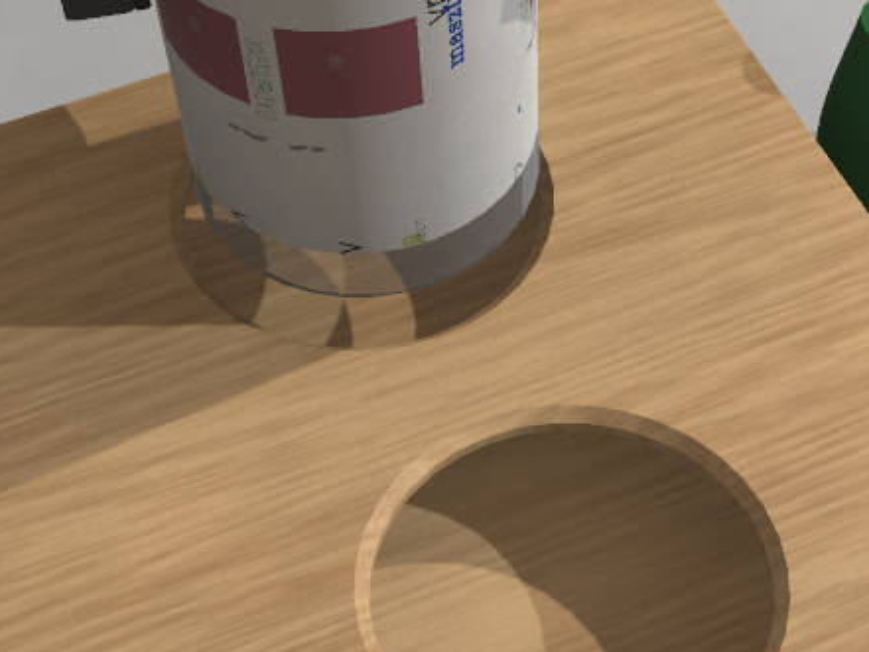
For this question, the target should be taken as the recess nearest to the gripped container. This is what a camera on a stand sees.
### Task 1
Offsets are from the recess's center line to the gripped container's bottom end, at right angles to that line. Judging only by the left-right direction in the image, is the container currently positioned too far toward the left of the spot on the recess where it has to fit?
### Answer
No
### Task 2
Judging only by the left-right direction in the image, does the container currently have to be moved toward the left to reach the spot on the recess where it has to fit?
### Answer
Yes
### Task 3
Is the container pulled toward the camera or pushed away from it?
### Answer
pushed
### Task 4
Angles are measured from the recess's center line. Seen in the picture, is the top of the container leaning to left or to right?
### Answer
left
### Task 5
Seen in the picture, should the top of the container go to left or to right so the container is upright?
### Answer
right
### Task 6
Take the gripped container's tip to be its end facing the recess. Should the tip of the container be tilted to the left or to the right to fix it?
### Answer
The tip should be tilted to the left.
